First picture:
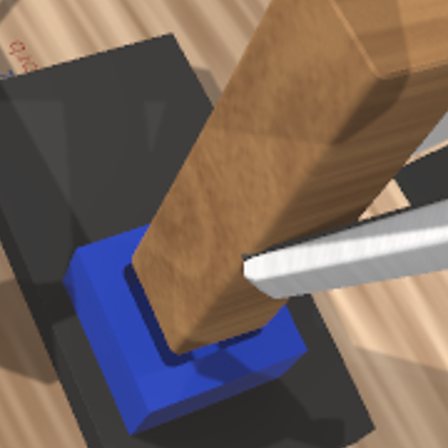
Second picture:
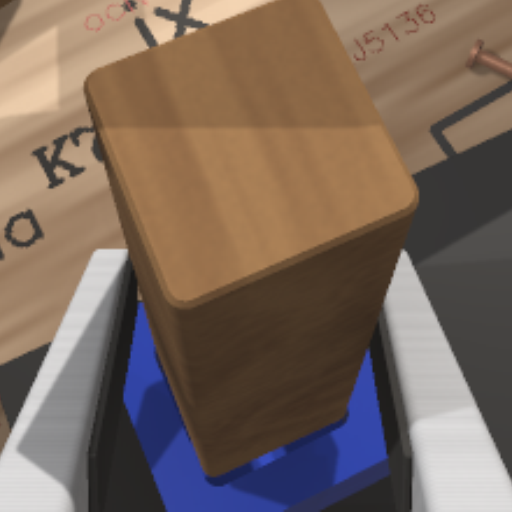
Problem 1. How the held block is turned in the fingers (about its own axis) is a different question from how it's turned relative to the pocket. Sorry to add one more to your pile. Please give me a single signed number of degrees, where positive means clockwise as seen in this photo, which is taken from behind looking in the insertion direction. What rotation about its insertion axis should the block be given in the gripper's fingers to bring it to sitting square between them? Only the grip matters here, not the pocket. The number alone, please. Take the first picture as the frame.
23

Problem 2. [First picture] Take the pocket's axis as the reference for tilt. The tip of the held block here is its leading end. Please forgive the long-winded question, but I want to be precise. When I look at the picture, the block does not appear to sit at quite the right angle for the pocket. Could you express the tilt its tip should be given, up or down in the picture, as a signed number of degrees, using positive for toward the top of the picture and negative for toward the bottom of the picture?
+2°

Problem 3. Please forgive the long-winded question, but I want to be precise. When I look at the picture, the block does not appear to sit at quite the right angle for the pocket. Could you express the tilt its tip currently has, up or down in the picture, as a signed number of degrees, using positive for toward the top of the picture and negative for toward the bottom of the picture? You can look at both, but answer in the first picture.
-2°

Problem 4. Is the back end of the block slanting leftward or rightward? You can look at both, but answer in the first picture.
It slants rightward.

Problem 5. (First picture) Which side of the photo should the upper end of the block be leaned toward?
The left.

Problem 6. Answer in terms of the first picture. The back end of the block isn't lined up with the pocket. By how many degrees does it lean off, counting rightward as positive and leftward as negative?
+2°
